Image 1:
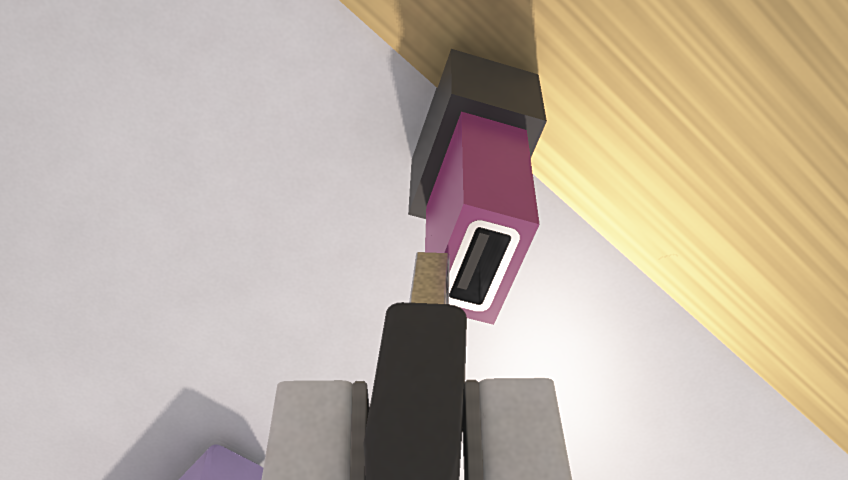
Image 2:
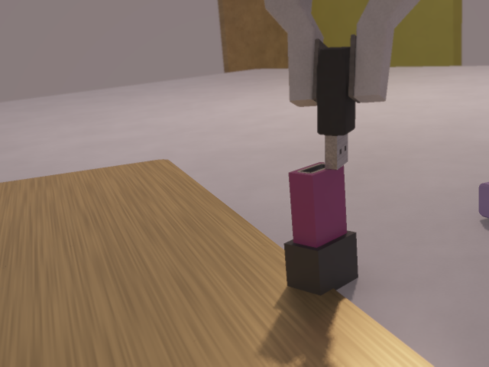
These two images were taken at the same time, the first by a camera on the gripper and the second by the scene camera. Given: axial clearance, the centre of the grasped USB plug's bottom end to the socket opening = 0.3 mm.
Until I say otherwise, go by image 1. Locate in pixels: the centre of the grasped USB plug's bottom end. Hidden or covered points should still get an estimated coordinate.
(432, 287)
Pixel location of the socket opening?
(479, 267)
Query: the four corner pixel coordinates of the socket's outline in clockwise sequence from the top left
(476, 225), (512, 235), (481, 306), (447, 297)
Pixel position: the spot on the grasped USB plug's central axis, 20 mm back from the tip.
(421, 388)
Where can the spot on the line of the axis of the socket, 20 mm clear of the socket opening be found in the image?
(483, 368)
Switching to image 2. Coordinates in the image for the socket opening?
(316, 168)
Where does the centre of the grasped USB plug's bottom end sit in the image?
(336, 165)
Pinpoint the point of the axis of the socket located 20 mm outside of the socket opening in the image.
(313, 111)
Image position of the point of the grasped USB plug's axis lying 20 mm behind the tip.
(336, 108)
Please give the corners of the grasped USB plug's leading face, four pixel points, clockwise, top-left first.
(324, 169), (336, 161), (348, 162), (337, 170)
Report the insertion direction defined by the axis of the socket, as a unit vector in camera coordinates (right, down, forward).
[0.09, 0.97, 0.24]
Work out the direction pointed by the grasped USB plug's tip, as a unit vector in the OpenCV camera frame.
[0.05, 0.96, 0.28]
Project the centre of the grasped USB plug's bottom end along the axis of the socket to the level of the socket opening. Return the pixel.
(336, 166)
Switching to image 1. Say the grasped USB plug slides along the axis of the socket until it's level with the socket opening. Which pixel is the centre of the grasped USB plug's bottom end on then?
(432, 286)
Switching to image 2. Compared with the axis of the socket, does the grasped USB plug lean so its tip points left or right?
Left
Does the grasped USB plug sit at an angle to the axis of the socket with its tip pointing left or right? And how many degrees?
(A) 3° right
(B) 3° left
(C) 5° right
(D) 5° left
B
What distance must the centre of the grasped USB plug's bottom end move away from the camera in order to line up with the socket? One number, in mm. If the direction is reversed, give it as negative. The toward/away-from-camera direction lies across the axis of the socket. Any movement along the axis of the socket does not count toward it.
-0.9
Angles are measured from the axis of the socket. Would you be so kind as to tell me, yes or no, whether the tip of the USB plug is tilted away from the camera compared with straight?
Yes
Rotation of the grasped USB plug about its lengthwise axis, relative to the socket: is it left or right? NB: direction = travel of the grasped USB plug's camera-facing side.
Right
